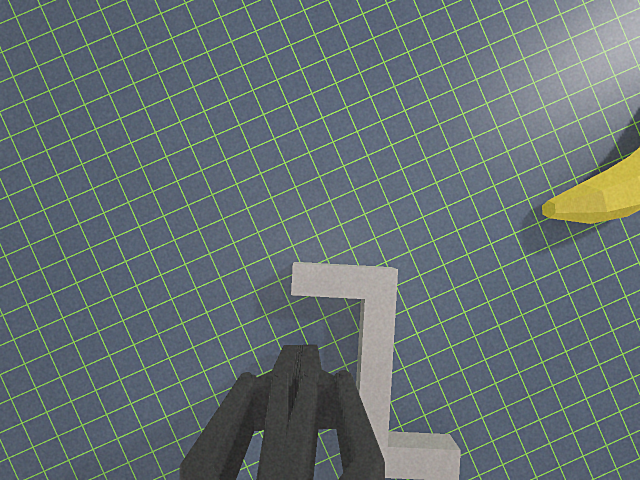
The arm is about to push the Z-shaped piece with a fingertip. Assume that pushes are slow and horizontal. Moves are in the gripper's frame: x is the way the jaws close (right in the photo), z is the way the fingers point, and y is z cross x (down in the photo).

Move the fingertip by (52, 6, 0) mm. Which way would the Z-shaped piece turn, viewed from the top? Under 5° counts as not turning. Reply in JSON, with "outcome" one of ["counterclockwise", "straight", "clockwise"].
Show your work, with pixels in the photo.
The push goes from (300, 360) to (389, 368).
In the photo, it goes mostly right.
The center of mass is at (373, 367).
The push's line passes through the center of mass.
Pushing right, through the center of mass, slides it with almost no turn.
Answer: {"outcome": "straight"}
